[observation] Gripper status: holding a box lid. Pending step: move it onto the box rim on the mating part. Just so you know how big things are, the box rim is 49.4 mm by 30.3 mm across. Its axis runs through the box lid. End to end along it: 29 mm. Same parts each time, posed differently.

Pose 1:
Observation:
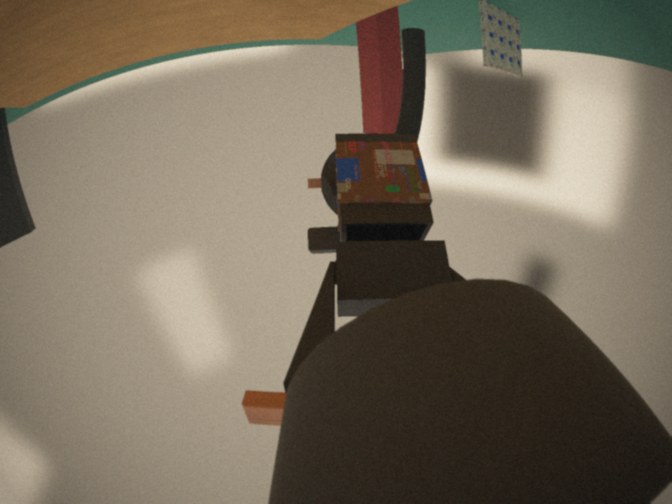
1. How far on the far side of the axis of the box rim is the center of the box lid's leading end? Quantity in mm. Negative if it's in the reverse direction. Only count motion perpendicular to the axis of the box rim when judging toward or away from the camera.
0.0
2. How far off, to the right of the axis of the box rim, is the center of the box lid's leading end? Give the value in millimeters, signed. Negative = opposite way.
0.0
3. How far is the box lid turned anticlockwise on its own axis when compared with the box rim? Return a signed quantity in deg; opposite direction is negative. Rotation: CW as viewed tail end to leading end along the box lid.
0
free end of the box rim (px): (384, 236)

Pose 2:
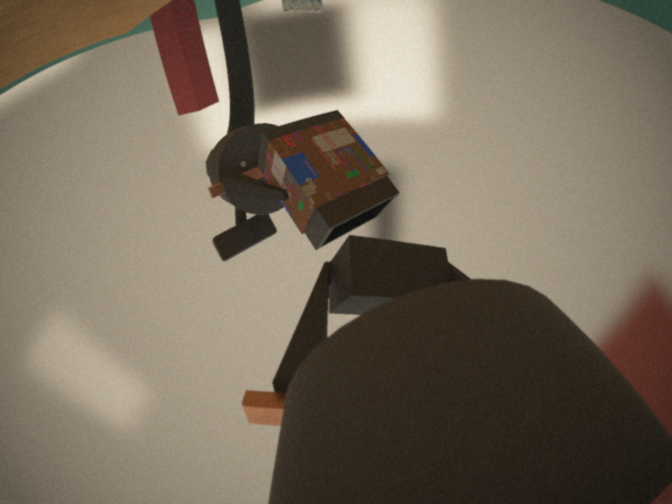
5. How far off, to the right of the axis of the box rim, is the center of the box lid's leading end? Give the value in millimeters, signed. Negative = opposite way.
2.3
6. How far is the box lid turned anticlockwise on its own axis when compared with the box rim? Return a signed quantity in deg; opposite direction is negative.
-1
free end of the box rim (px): (357, 221)
